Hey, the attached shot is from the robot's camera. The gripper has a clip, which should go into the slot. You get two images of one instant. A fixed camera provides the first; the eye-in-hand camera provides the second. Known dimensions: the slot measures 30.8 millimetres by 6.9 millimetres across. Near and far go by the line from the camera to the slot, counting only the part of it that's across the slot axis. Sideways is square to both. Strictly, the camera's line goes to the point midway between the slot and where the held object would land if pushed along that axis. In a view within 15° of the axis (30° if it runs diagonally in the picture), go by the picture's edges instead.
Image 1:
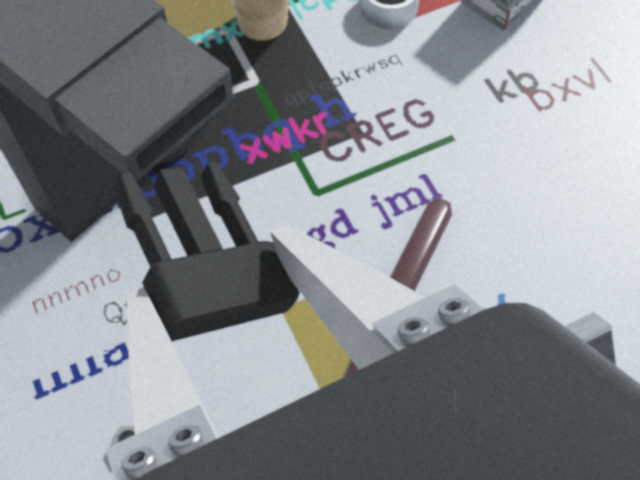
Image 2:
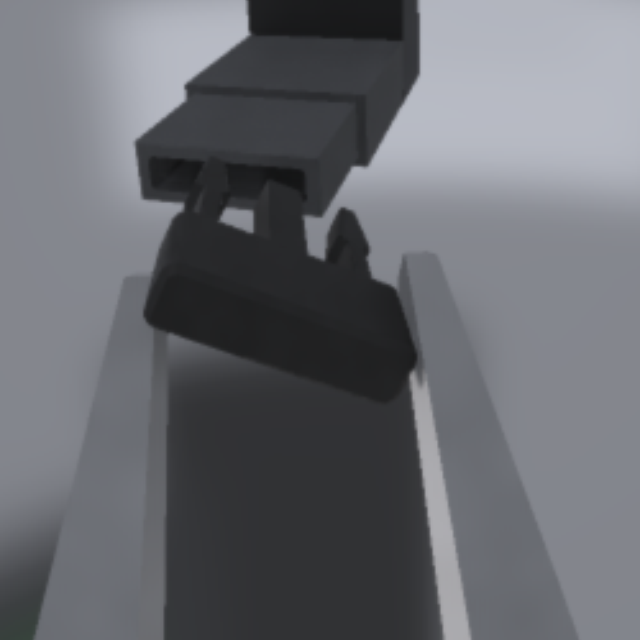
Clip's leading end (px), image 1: (166, 175)
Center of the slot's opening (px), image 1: (182, 126)
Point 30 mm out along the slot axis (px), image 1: (268, 193)
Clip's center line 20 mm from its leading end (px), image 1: (199, 240)
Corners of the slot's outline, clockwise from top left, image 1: (135, 156), (224, 81), (227, 98), (140, 172)
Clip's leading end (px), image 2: (276, 200)
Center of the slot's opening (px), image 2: (225, 179)
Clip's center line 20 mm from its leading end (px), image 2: (279, 255)
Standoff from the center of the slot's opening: 7.2 mm
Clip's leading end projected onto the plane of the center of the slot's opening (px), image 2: (290, 181)
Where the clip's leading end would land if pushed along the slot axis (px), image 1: (147, 158)

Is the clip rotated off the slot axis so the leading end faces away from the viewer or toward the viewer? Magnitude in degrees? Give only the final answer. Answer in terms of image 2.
16.2° away

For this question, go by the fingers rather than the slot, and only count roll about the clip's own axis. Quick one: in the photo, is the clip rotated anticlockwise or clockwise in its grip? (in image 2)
It's rotated clockwise in its grip.

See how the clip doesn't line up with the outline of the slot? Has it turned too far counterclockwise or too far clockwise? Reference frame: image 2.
clockwise

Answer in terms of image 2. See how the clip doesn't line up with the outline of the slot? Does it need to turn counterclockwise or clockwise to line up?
counterclockwise

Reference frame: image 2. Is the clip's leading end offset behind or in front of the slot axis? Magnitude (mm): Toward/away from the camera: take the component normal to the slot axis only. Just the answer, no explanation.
8.5 mm in front

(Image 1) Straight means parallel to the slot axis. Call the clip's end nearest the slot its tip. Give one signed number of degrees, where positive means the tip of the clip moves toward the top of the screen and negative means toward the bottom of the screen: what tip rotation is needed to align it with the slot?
-20.9

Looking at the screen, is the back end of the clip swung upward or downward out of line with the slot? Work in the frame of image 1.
downward

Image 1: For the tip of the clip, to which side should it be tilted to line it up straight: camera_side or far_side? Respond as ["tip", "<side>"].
["tip", "camera_side"]

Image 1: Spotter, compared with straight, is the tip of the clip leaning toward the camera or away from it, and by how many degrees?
Away from the camera, 4.0°
